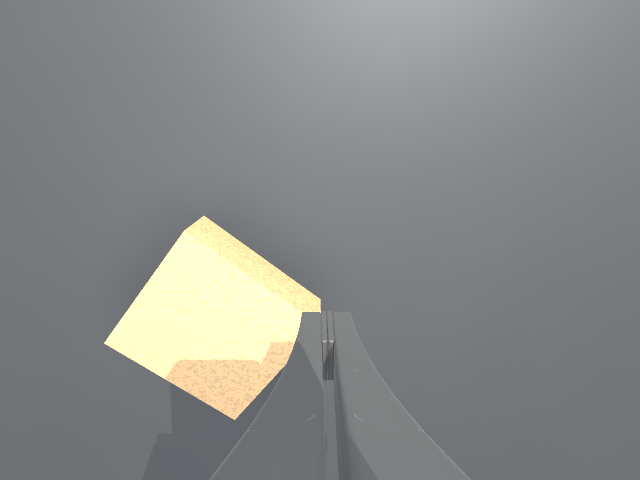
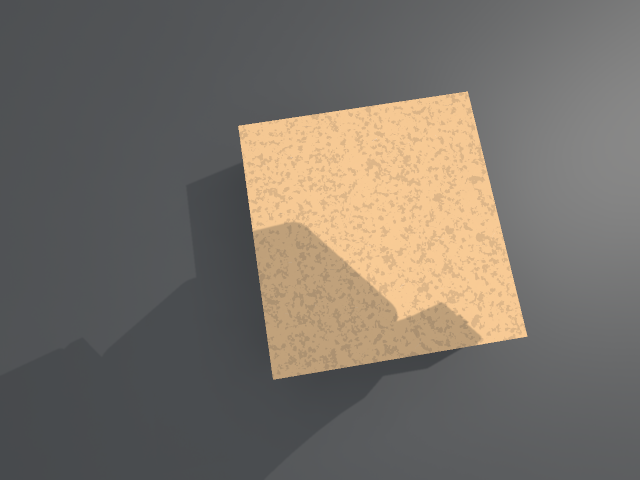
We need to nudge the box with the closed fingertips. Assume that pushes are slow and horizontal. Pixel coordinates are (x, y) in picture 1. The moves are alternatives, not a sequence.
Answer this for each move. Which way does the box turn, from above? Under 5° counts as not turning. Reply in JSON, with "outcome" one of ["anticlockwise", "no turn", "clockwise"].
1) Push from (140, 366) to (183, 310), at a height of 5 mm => {"outcome": "clockwise"}
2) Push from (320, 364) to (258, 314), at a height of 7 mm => {"outcome": "anticlockwise"}
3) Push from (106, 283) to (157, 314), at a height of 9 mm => {"outcome": "anticlockwise"}
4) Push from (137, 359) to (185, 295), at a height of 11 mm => {"outcome": "clockwise"}
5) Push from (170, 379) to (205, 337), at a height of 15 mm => {"outcome": "no turn"}
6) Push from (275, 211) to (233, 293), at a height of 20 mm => {"outcome": "no turn"}
